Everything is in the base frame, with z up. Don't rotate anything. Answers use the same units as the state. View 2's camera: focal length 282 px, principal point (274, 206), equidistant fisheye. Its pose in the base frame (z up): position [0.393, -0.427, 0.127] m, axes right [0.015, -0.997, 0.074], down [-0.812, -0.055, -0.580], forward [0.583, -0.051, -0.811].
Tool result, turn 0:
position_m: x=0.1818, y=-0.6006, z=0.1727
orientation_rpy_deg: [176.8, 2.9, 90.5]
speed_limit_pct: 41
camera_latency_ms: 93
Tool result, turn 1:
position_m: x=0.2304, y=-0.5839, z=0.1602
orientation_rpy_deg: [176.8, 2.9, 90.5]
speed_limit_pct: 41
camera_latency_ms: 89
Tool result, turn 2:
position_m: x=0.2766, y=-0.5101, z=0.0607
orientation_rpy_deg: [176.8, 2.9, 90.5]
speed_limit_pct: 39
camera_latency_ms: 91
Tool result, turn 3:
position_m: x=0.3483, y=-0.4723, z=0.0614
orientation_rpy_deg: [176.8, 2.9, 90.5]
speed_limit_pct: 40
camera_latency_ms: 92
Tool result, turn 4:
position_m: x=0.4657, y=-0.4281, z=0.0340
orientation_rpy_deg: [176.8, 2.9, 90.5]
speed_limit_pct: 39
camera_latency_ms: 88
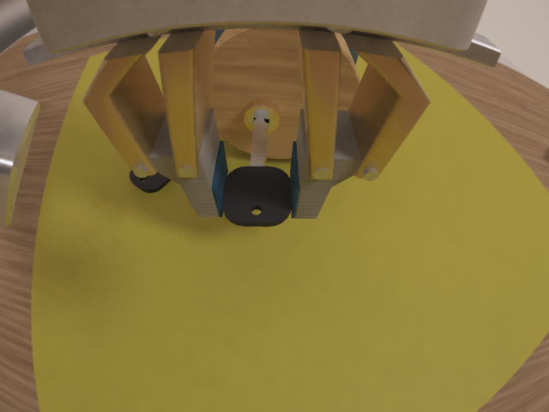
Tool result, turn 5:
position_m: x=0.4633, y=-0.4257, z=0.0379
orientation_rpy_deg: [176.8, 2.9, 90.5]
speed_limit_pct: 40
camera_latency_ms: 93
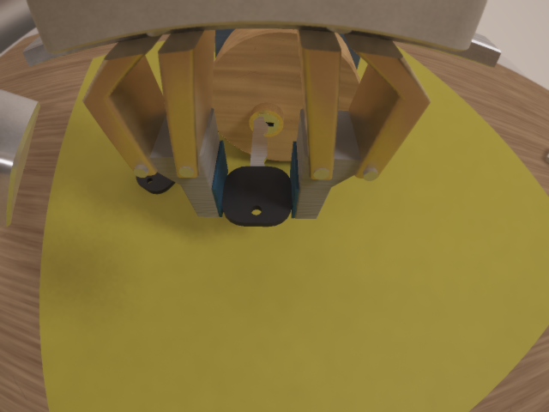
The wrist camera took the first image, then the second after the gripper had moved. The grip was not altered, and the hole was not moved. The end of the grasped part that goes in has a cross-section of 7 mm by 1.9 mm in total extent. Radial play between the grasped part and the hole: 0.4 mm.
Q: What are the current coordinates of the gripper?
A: x=0.4633, y=-0.4257, z=0.0379
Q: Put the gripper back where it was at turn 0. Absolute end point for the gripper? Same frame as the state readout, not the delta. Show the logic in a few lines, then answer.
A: Now at x=0.4633, y=-0.4257, z=0.0379
Move by x=-0.2815, y=-0.1749, z=0.1348
x: 0.4633 - 0.2815 = 0.1818
y: -0.4257 - 0.1749 = -0.6006
z: 0.0379 + 0.1348 = 0.1727
Answer: x=0.1818, y=-0.6006, z=0.1727
